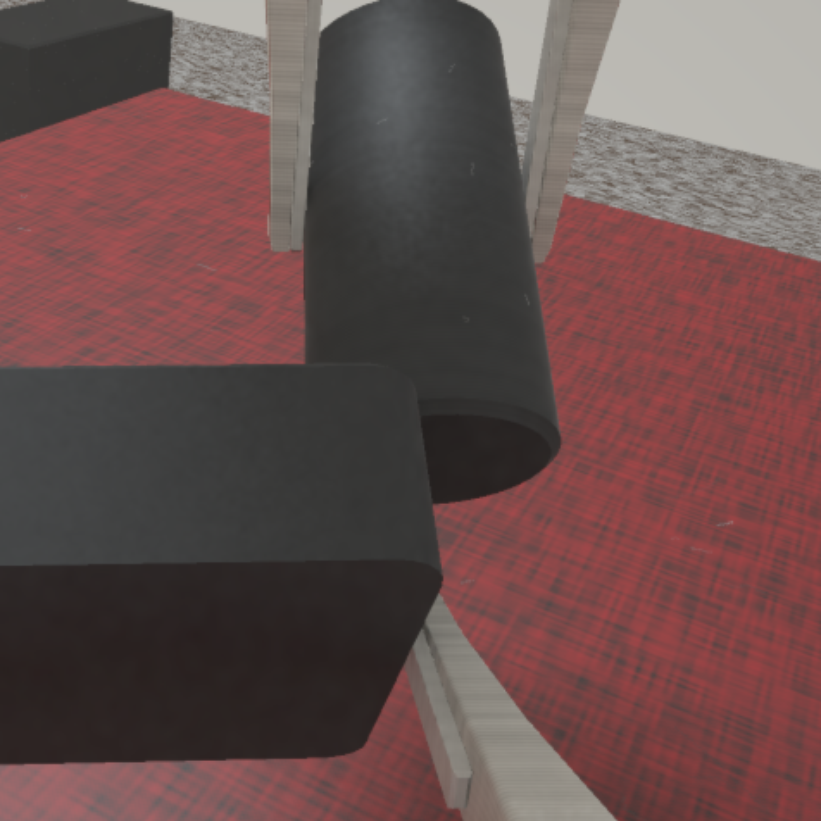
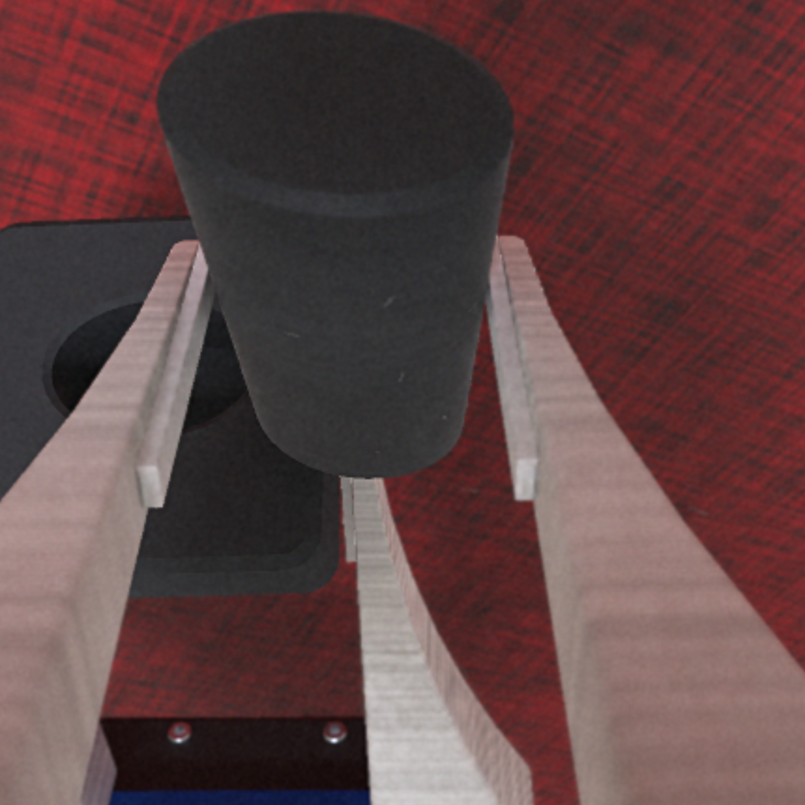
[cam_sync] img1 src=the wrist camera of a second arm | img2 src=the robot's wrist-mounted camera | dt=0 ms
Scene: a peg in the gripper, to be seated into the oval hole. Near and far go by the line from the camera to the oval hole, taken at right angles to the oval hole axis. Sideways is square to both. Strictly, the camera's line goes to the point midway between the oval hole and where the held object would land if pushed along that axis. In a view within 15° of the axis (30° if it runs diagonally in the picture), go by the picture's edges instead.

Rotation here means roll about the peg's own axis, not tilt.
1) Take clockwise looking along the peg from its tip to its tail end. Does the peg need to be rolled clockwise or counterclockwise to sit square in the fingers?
Clockwise
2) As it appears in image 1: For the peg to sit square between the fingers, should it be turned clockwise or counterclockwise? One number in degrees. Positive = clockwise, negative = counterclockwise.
9
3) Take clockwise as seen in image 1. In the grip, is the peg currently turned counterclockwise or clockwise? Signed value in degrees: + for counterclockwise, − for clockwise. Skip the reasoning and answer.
9
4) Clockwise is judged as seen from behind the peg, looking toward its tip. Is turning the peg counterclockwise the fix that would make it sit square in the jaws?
Yes
